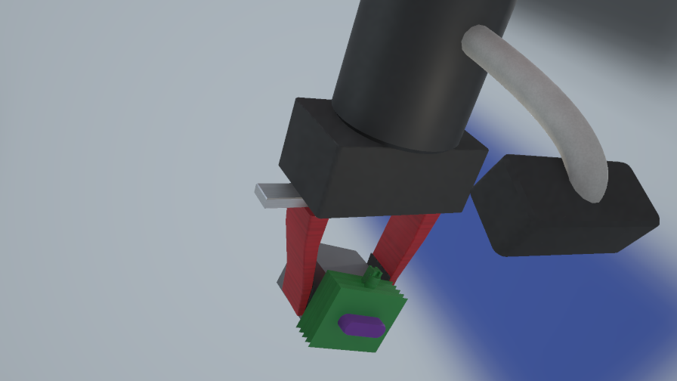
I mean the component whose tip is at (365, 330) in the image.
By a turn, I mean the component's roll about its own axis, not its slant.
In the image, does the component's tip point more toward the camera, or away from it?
toward
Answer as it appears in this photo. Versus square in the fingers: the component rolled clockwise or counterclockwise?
clockwise
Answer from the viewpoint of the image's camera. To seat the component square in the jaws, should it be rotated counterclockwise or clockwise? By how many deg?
15° counterclockwise
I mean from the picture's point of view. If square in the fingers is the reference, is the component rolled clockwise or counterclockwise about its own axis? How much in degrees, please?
15° clockwise
